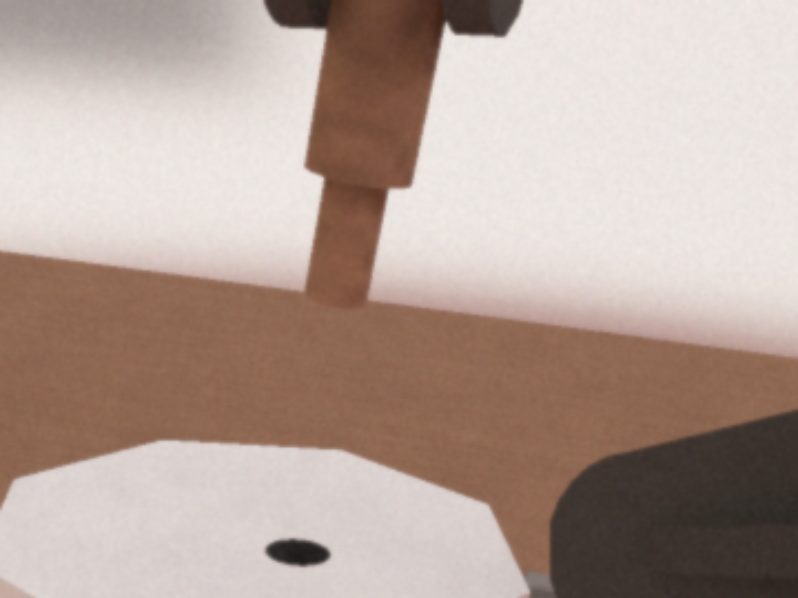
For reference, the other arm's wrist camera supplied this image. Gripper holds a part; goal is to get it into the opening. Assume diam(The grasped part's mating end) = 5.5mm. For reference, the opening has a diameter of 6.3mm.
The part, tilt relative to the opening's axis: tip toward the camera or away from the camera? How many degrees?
Away, 2°
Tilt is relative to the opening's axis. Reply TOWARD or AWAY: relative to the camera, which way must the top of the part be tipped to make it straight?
AWAY
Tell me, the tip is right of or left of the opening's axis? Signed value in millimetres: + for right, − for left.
1.4
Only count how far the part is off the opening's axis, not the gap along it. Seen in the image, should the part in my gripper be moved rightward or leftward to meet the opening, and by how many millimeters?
Leftward, 1.4 mm
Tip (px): (335,299)
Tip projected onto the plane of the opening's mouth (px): (312,553)
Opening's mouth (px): (297,552)
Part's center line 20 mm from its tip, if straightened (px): (357,50)
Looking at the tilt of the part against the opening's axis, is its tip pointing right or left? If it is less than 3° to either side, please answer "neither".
Left
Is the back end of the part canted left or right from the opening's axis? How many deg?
Right, 5°
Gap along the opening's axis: 24.3 mm
